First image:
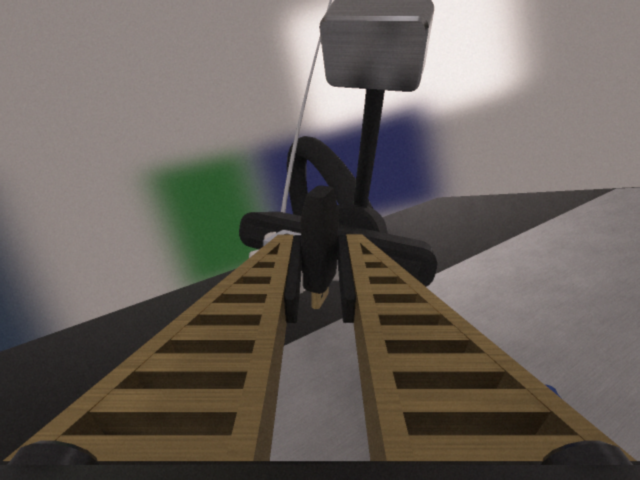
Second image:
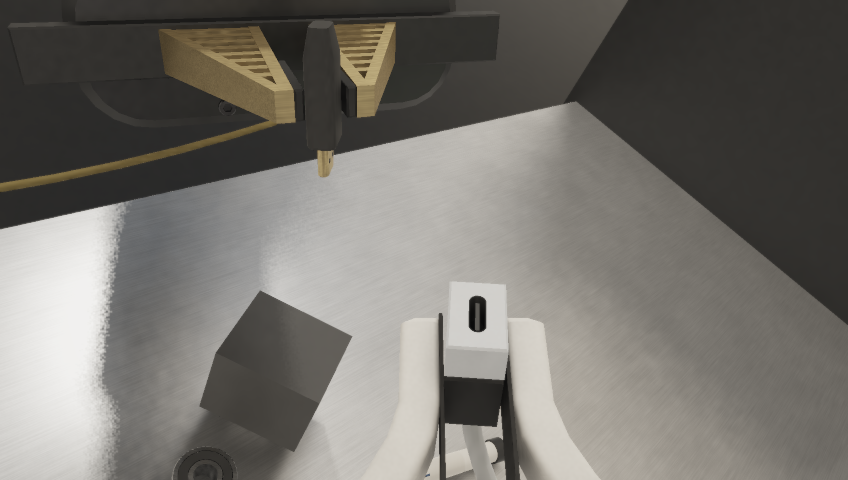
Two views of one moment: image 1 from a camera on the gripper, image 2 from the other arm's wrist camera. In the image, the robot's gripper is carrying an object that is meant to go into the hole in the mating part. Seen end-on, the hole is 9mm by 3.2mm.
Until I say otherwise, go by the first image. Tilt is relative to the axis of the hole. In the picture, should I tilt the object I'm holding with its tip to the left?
Yes
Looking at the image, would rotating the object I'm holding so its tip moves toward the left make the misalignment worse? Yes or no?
No
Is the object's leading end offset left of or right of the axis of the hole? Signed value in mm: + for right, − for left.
13.9
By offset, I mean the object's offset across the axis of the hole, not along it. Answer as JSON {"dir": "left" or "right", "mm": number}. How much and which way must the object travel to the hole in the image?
{"dir": "left", "mm": 13.9}
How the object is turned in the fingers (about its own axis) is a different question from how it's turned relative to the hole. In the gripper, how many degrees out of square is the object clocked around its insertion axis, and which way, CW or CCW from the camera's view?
23° CW
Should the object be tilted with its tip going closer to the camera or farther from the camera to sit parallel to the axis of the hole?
closer
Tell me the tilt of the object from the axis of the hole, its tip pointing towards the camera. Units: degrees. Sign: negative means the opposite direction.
-9
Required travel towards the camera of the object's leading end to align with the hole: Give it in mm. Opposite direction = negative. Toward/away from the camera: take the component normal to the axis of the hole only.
-52.0
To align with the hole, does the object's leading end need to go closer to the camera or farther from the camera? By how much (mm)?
52.0 mm farther
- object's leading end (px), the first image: (320, 300)
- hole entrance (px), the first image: (284, 236)
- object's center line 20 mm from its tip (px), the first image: (320, 238)
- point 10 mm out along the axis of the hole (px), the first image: (285, 215)
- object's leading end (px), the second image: (326, 170)
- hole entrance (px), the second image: (477, 313)
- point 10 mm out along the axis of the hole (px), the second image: (481, 273)
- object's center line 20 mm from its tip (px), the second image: (322, 84)
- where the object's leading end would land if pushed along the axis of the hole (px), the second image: (326, 174)
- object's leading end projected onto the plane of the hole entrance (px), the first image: (319, 303)
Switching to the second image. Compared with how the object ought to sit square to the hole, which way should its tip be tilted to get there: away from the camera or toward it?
Away from the camera
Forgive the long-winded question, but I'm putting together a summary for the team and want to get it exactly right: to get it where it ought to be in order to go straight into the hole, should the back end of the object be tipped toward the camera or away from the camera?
Toward
